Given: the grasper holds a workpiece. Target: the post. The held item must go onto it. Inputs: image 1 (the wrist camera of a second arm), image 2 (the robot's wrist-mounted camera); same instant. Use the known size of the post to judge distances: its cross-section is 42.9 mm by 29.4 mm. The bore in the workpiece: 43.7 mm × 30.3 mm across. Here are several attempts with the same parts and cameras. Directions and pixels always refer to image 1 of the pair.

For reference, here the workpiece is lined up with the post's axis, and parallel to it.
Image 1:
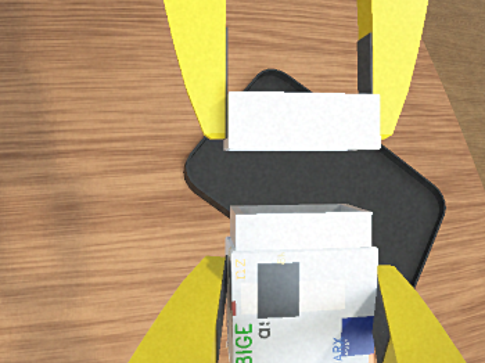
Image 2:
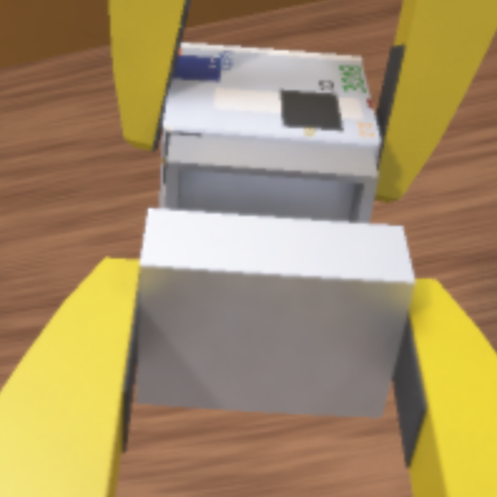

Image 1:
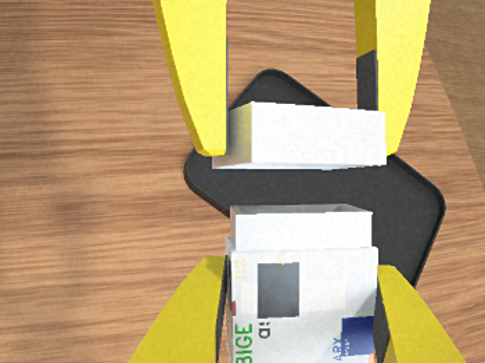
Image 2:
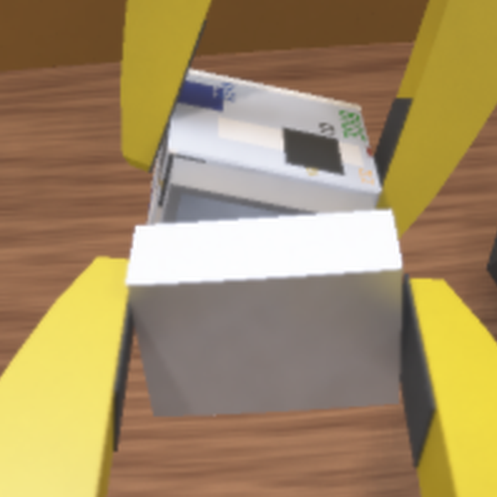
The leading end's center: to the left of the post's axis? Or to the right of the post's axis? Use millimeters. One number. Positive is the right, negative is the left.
+0.2
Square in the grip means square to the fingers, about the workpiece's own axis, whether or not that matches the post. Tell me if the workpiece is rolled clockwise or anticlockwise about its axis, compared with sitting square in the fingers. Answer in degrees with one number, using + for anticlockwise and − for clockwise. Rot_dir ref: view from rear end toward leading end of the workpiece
+10
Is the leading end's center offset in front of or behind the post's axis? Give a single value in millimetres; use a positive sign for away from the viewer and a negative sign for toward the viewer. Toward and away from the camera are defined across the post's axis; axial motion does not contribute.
-4.5
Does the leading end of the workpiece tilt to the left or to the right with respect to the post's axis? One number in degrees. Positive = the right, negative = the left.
+1
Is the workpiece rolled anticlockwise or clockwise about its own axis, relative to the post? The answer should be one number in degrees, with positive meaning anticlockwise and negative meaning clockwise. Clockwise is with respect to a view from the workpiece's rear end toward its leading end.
+18
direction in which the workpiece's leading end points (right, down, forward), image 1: [0.01, 1.00, 0.00]

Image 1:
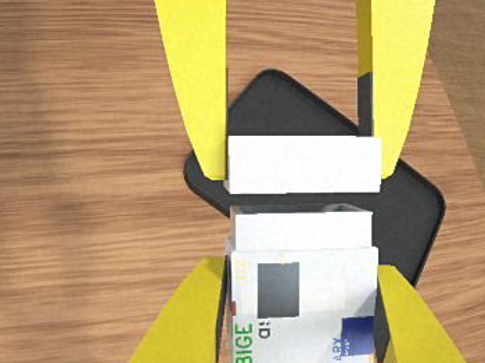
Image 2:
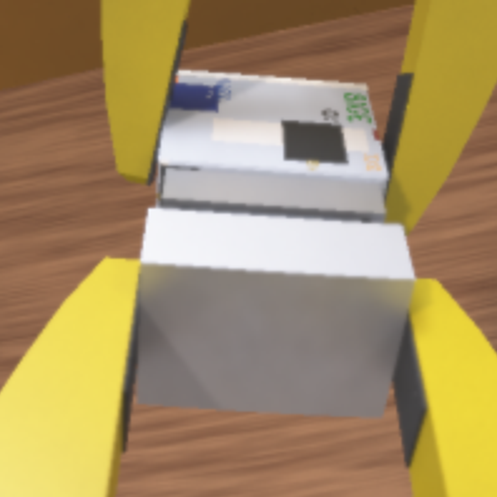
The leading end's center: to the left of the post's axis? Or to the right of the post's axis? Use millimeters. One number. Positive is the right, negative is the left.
0.0
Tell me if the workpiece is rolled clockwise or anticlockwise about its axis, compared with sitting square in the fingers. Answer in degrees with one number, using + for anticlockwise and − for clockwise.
0
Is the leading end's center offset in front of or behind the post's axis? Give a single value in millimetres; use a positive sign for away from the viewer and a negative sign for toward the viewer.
0.0
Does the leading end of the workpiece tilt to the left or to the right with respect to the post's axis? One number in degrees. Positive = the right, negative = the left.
0
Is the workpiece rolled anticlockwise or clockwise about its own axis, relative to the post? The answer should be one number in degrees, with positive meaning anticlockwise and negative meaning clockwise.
0
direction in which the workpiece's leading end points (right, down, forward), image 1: [0.00, 1.00, 0.07]

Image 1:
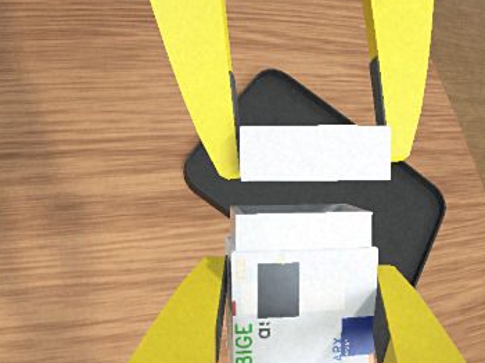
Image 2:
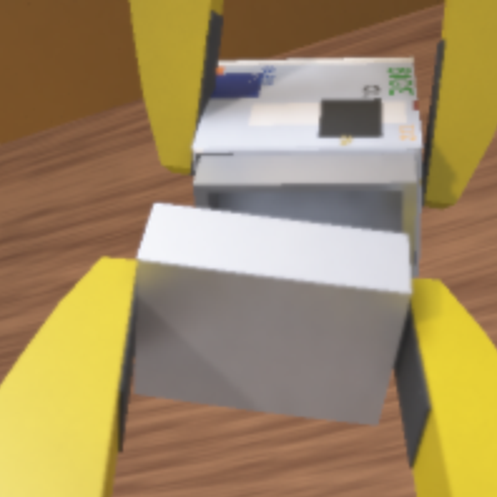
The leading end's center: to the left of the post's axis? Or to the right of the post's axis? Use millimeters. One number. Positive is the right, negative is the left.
+5.5
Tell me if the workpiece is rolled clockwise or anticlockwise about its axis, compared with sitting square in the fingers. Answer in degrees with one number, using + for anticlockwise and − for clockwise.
0
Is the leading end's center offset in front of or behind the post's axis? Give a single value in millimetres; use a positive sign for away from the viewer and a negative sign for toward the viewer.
+4.2
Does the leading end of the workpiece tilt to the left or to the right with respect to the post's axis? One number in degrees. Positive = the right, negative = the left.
0
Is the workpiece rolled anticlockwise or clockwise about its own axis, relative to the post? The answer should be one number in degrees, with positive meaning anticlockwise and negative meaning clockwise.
-9
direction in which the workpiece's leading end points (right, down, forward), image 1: [0.01, 1.00, 0.04]
